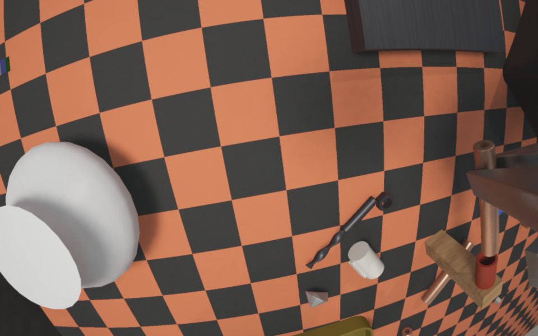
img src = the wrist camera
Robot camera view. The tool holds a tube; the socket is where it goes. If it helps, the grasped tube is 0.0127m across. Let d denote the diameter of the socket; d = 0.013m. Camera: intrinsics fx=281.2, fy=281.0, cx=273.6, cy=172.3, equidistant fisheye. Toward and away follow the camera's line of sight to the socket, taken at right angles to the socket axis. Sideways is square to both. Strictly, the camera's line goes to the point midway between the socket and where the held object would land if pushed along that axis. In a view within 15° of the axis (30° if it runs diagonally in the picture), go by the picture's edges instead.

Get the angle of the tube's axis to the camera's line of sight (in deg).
43

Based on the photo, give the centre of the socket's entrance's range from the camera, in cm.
21.7 cm

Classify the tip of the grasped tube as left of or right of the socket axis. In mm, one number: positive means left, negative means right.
-1.6

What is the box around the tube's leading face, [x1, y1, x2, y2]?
[481, 243, 498, 256]

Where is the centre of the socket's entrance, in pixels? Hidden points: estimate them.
[486, 258]

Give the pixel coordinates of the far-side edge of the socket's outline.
[487, 251]

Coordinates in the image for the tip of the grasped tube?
[489, 249]

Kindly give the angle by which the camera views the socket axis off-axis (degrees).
41

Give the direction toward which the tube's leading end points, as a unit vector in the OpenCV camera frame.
[0.43, 0.84, 0.33]

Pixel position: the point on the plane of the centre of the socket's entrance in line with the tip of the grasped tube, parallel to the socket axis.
[489, 258]

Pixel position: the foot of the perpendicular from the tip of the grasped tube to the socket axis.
[487, 249]
